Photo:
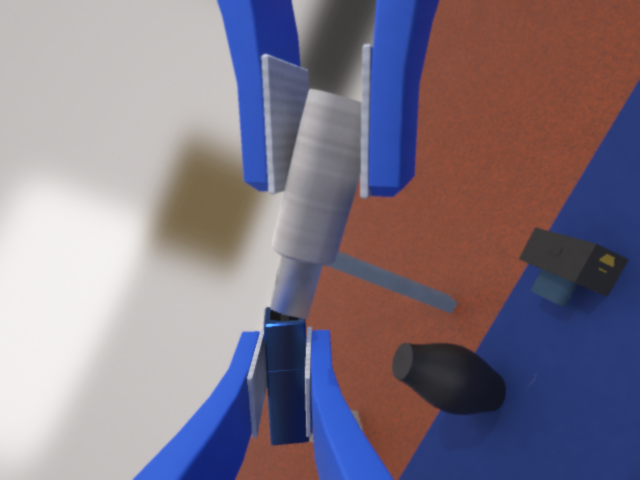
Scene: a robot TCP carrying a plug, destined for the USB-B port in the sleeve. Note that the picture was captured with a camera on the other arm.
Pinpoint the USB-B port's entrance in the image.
(284, 314)

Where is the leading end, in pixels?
(288, 306)

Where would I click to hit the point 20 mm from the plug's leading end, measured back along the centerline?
(313, 211)

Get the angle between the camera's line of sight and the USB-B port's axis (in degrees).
65

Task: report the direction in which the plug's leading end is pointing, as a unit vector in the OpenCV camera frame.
[-0.26, 0.92, 0.29]

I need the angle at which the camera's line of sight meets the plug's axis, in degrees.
62

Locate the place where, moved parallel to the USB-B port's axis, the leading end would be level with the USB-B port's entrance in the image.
(290, 360)

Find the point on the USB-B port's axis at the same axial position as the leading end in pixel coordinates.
(282, 270)

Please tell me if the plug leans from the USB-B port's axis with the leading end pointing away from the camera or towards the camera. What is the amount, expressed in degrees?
5° away

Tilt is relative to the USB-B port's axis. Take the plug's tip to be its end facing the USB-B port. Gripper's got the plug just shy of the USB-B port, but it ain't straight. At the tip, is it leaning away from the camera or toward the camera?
Away

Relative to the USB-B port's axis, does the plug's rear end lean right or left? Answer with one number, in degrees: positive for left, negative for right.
-15

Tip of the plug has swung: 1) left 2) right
1

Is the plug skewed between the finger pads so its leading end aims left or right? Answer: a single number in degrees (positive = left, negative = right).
15

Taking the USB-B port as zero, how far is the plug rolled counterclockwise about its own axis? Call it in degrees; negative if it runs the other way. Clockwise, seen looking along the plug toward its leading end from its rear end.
-1

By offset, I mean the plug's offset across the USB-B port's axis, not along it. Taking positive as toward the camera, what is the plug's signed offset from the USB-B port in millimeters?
+22.3 mm

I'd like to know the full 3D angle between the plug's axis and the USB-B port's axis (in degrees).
16
